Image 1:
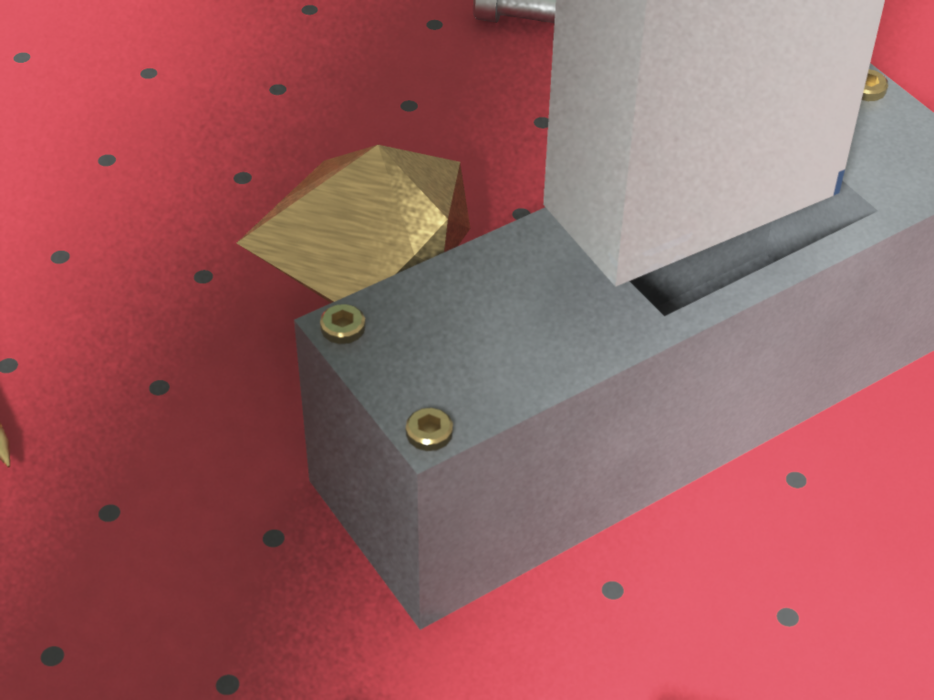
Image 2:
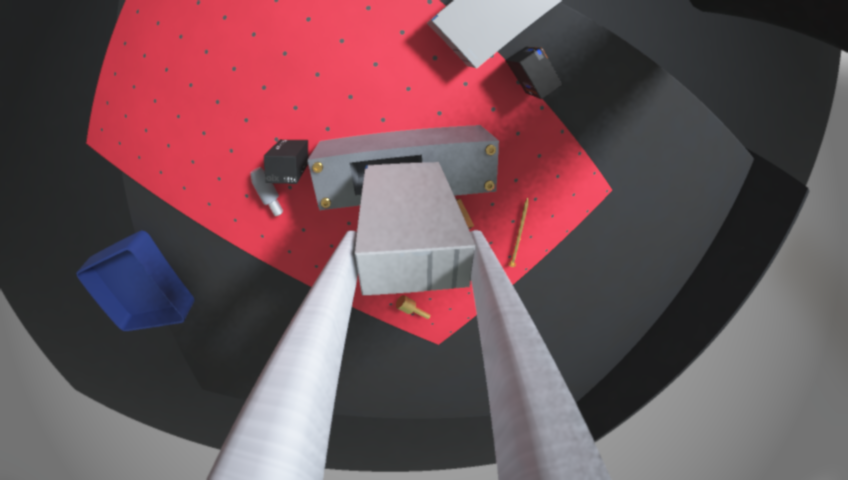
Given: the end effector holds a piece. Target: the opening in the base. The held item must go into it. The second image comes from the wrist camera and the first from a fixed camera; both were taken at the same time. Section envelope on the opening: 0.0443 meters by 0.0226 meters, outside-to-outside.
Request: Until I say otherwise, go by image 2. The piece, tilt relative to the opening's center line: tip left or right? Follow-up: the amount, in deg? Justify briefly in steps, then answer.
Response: Tip at (402, 179)
50 mm back along its center line: (409, 223)
If it were straight, that would be at (409, 223)
The difference has a component of 0.2 px left
At about 2.2 px/mm, that's 0.2 / 2.2 = 0.1 mm
Its tail end leans asin(0.1 / 50) = 0° that way
=> 0°
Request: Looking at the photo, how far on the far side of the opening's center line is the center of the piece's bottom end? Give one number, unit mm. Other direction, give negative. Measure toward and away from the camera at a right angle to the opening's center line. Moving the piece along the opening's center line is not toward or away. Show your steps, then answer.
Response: Image 2: tip at (402, 179), opening at (387, 175)
Image 1: tip at (691, 201), opening at (729, 220)
Let g be the gap along the axis, d the offset away from image 2's camera, and s the offset to the right in image 2
s ≈ 9.1 mm
In image 2 it looks 2.8 mm out along the axis: 0.39 g + 0.92 d - 0.06 s = 2.8
In image 1 it looks 2.1 mm out along the axis: 0.73 g + 0.48 d - 0.48 s = 2.1
Solving: g = 9.0 mm, d = -0.2 mm
=> -0.2
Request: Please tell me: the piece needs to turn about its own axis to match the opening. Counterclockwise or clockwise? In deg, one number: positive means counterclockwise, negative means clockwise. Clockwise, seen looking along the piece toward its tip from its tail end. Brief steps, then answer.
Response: Across its tip, its midline runs from (368, 181) to (437, 177)
Matched to the opening, that would run from (368, 183) to (437, 176)
So it's rolled about 3° clockwise
=> 3
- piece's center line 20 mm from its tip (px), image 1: (706, 102)
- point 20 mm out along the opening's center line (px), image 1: (746, 126)
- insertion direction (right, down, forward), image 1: [-0.01, 0.67, 0.74]
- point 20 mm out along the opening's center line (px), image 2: (388, 188)
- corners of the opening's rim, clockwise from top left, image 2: (349, 162), (422, 154), (424, 187), (355, 195)
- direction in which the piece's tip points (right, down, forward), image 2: [-0.10, -0.55, 0.83]
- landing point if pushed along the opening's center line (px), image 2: (402, 173)
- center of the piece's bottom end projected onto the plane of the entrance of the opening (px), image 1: (685, 241)
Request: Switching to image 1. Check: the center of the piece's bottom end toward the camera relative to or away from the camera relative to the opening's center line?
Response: toward
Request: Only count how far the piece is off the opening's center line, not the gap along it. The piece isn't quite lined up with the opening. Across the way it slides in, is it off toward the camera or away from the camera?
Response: toward
